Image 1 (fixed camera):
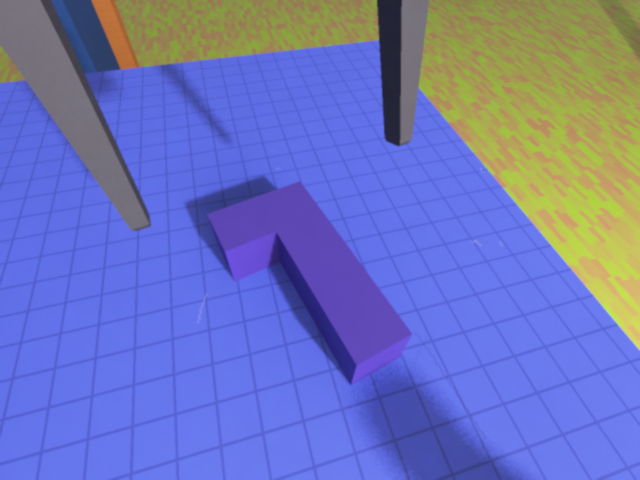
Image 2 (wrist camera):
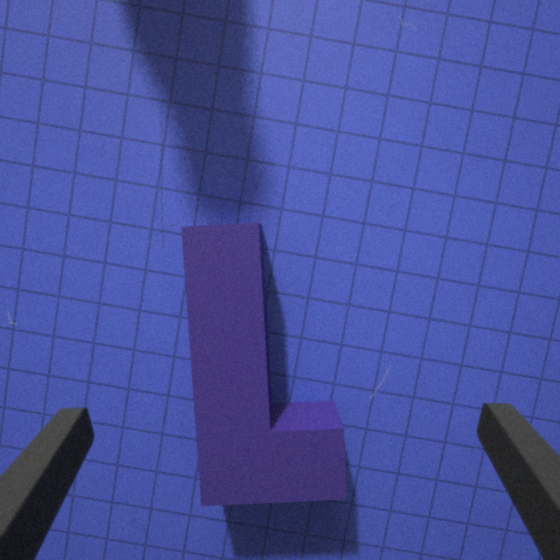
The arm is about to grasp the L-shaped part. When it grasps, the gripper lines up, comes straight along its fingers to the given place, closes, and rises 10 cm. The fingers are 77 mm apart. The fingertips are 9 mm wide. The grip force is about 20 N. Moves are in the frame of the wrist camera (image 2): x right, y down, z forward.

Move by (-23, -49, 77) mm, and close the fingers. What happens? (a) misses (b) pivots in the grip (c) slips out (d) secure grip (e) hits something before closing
d
